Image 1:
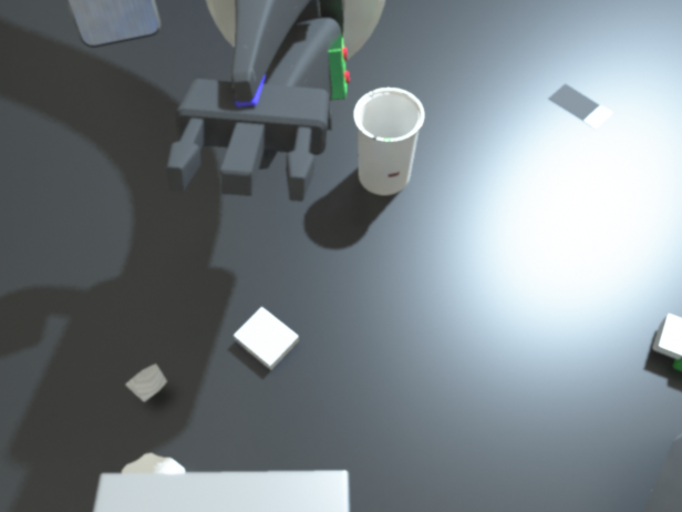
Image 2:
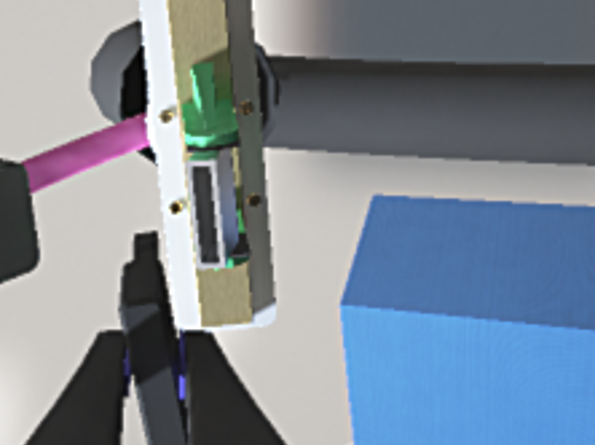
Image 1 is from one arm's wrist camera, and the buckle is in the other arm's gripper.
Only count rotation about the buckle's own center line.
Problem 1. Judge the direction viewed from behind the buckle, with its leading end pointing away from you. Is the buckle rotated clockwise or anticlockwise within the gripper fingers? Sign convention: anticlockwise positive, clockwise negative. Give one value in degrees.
10
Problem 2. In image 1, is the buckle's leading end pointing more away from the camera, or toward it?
Toward
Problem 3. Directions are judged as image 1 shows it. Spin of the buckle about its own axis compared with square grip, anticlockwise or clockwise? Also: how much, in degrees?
Clockwise, 10 degrees
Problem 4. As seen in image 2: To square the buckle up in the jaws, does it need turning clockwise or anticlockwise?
Clockwise
